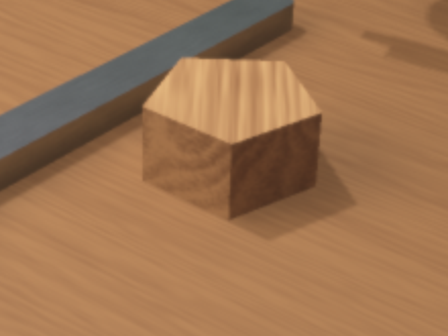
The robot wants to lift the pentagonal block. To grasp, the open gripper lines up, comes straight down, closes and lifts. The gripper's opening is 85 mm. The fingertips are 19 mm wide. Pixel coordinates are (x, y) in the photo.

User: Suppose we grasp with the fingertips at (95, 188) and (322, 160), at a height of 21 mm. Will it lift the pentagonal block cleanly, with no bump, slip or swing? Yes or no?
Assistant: No
